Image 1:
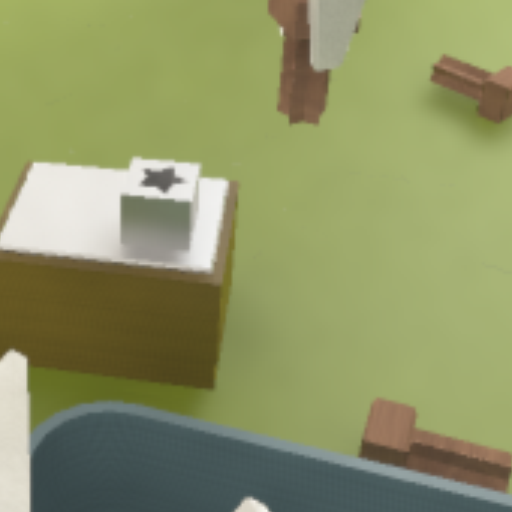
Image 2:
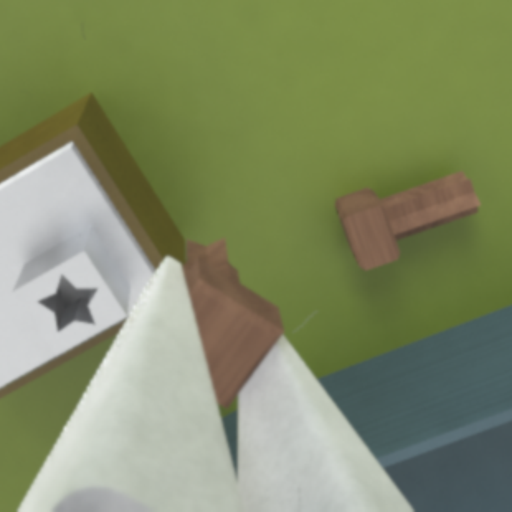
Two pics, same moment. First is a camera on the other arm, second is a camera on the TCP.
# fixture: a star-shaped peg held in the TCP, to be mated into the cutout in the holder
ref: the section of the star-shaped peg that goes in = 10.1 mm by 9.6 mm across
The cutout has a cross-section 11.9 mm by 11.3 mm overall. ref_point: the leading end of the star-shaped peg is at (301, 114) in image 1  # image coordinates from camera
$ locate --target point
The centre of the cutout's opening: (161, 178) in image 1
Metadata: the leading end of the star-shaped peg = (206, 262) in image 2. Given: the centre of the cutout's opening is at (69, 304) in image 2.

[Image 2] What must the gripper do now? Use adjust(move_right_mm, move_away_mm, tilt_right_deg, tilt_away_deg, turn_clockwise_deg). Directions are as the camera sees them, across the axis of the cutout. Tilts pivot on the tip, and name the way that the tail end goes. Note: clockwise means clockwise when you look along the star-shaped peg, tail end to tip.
adjust(-22.9, 18.6, 0, 0, 26)
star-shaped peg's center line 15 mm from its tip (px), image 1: (309, 50)
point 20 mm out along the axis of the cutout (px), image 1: (163, 101)
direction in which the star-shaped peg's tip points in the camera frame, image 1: [0.02, 0.81, 0.59]
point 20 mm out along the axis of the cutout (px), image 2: (56, 354)
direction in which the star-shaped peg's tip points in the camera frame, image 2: [0.01, -0.22, 0.98]
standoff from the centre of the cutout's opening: 19.0 mm
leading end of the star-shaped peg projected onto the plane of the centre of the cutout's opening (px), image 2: (203, 223)
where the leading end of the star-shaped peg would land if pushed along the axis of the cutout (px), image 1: (293, 189)

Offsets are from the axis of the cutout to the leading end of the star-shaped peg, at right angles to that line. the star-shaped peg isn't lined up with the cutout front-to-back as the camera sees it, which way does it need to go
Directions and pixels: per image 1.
back, away from the camera

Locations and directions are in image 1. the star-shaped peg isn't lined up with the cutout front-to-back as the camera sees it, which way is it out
forward, toward the camera
